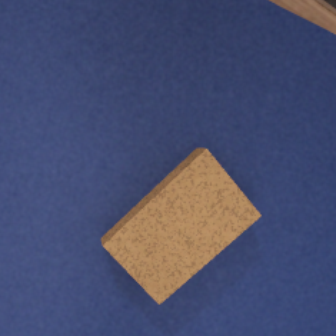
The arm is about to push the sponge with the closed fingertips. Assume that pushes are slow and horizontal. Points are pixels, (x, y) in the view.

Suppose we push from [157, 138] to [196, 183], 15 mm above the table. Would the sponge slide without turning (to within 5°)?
No.
